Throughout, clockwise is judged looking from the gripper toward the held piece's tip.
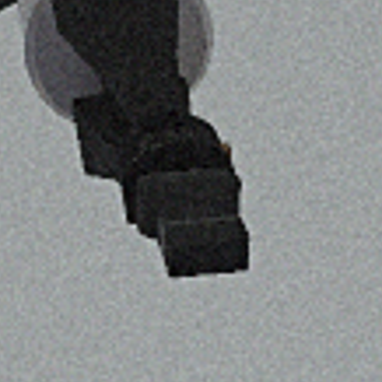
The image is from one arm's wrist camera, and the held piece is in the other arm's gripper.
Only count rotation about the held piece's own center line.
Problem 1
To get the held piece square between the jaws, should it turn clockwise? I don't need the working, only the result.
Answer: yes
